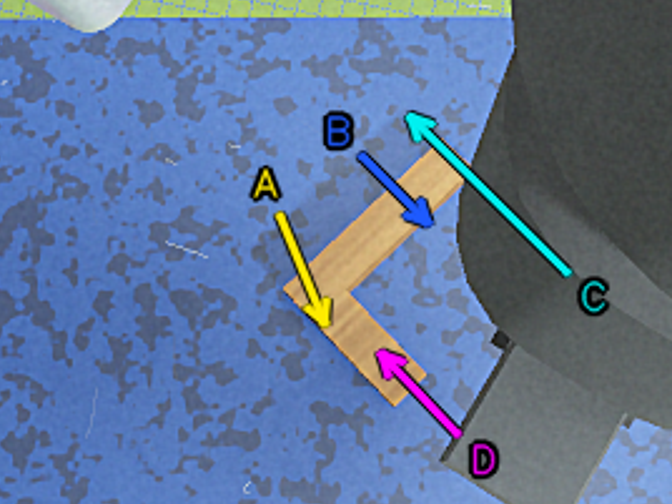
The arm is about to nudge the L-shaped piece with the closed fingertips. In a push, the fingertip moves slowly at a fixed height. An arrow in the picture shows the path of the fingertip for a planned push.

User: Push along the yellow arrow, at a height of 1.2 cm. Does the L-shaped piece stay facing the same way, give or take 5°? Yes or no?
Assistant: No

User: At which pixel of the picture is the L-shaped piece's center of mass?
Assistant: (375, 271)

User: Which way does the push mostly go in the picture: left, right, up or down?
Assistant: down

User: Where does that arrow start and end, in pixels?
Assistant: From (279, 215) to (324, 322)
